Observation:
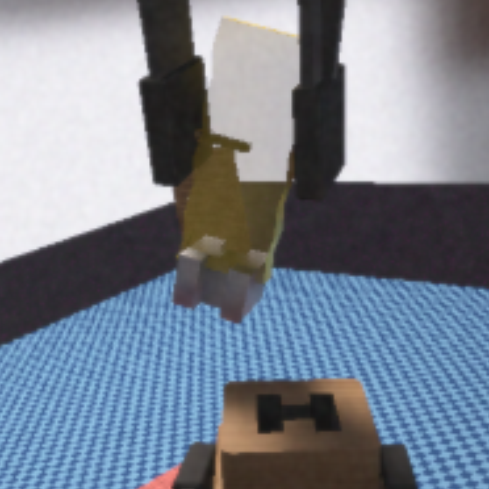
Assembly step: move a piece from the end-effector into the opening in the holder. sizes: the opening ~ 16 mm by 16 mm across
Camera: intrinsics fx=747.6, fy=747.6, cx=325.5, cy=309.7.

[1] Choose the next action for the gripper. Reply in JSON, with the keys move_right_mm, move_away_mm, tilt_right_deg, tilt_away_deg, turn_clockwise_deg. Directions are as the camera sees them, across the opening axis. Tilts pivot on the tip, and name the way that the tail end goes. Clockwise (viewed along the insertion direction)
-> {"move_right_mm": 16.4, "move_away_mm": -26.0, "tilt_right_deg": -12, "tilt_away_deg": 4, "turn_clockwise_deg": -18}

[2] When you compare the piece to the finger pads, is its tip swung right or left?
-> left
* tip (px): (217, 302)
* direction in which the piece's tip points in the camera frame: [-0.23, 0.89, 0.38]
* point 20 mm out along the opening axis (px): (298, 317)
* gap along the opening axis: 13.7 mm
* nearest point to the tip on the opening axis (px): (298, 348)
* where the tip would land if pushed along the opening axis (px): (219, 358)
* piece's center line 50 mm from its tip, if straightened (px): (212, 65)
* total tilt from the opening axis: 12°
